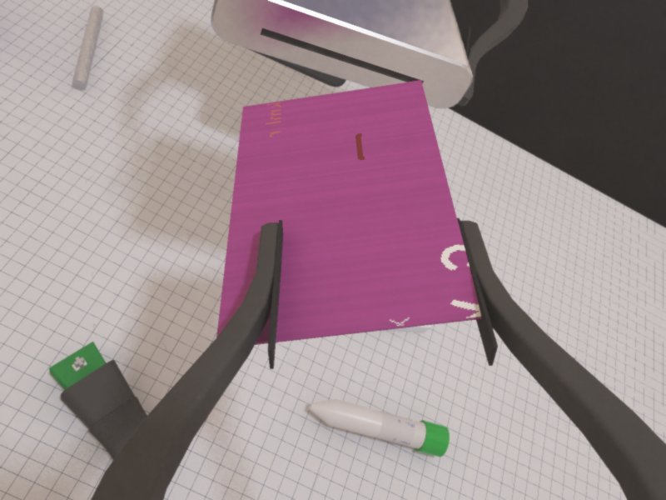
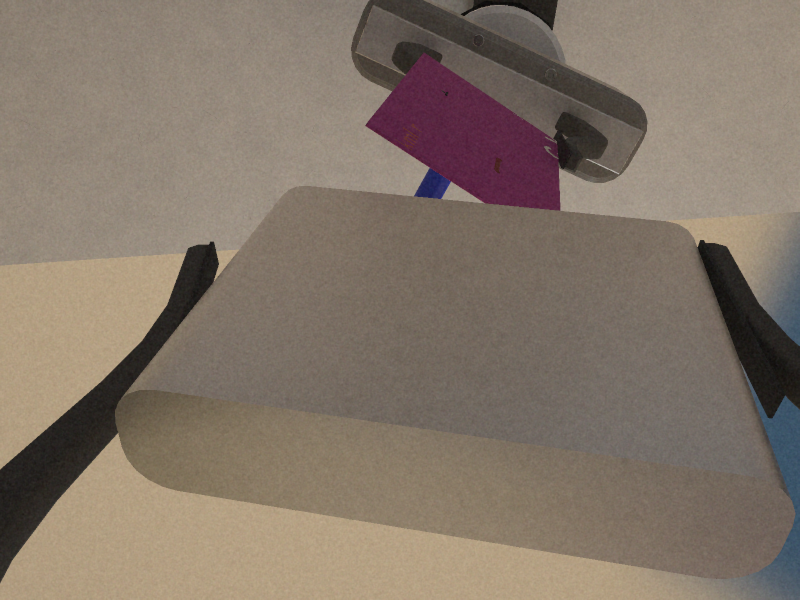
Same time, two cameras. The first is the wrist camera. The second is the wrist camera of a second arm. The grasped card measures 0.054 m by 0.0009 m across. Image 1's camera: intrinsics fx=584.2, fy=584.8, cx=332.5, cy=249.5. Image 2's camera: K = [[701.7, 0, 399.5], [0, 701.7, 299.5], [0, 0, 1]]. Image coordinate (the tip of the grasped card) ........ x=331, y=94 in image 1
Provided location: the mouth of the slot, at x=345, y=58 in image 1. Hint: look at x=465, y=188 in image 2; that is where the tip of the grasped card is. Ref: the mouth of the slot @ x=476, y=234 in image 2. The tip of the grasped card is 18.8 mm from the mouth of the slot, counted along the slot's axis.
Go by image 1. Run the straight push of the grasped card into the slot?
Not yet. Swing the grasped card's back end 2° farther from the camera, pivoting on its tip. Twist it 29° clockwise, as seen from its back end. Move the grasped card 5 mm right. Then push it straight in.

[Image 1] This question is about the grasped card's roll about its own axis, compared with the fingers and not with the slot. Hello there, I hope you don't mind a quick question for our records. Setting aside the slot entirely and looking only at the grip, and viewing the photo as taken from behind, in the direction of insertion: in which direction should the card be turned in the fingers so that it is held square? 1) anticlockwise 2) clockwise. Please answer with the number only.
2

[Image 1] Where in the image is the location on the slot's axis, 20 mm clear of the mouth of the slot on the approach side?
x=347, y=95

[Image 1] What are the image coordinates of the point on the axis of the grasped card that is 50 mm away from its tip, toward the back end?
x=338, y=209

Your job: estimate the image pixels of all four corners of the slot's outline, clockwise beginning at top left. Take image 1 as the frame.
x=262, y=27, x=423, y=80, x=420, y=86, x=260, y=34

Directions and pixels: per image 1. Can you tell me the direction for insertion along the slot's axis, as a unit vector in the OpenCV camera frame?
[-0.02, -0.77, 0.64]

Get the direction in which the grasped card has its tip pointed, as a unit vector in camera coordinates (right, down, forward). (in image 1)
[-0.04, -0.74, 0.67]

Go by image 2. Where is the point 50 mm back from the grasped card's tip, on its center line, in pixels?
x=482, y=128

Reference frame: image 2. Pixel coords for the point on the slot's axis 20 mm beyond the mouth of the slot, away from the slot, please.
x=484, y=196

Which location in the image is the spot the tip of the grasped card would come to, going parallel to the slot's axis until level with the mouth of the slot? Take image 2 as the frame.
x=456, y=224

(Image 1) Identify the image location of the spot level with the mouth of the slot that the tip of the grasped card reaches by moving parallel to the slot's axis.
x=330, y=59
